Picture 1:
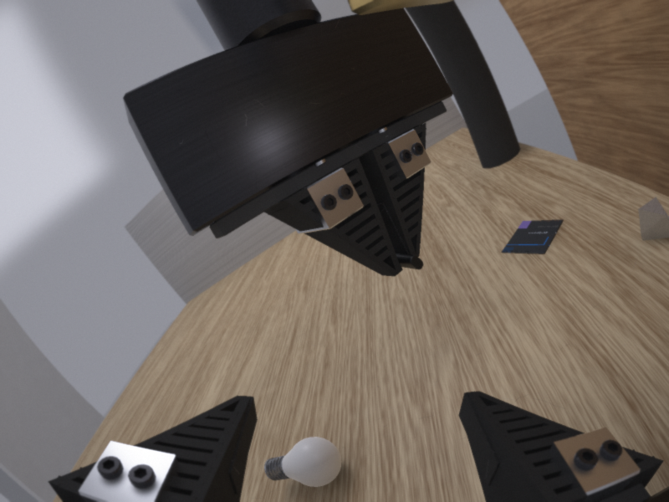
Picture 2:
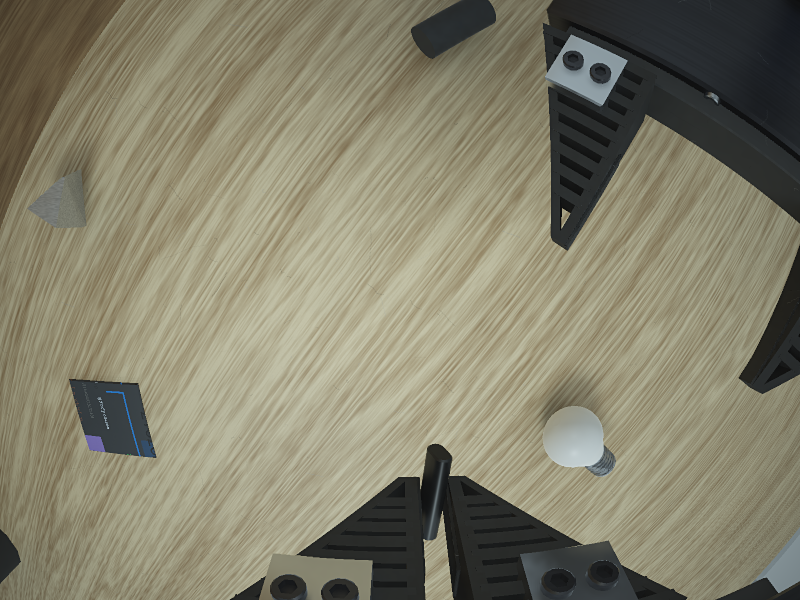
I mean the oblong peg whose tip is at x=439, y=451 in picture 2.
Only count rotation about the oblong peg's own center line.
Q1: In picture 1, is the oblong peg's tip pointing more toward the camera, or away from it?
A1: Toward
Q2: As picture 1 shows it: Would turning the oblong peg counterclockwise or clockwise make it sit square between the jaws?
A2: Clockwise
